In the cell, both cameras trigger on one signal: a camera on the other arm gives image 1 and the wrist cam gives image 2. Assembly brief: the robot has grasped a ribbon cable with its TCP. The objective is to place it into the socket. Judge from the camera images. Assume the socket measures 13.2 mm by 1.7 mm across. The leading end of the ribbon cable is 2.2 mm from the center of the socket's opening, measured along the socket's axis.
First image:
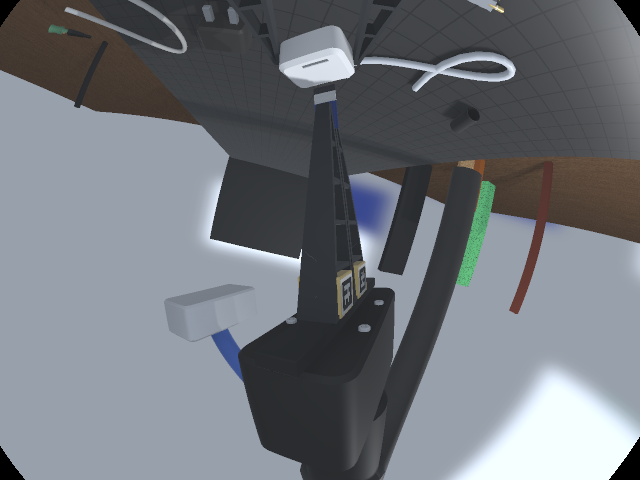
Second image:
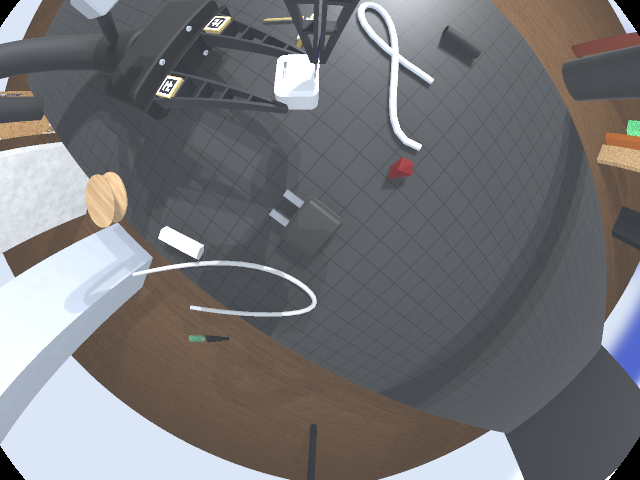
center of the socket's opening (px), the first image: (314, 63)
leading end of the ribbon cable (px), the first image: (324, 86)
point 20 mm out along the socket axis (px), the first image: (315, 97)
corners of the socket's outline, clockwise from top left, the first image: (301, 66), (327, 59), (328, 61), (302, 68)
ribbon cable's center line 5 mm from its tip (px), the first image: (324, 94)
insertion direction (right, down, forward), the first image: [-0.02, -1.00, -0.05]
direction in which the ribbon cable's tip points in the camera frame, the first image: [-0.06, -0.99, -0.11]
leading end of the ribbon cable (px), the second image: (315, 71)
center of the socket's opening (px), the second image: (284, 69)
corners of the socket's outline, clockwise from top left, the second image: (284, 61), (286, 61), (285, 78), (282, 78)
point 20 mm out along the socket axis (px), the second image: (280, 48)
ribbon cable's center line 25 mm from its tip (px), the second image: (319, 43)
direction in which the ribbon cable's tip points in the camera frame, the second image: [-0.09, -0.04, 0.99]
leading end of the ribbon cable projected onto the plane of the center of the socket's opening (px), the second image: (315, 73)
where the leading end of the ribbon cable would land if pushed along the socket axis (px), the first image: (323, 83)

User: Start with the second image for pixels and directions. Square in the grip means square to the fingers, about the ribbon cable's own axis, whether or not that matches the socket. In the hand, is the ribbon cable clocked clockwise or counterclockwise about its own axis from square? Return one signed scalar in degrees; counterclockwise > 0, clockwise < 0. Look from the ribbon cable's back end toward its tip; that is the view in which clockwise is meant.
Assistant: 0

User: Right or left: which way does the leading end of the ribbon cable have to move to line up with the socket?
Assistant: left

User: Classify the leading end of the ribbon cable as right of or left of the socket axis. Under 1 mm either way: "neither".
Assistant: right

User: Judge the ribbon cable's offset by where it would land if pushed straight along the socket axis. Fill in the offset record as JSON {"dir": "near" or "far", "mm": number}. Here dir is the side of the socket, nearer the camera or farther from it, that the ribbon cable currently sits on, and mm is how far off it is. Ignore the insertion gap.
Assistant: {"dir": "near", "mm": 5.0}

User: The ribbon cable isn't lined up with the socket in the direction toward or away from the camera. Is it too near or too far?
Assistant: Too near
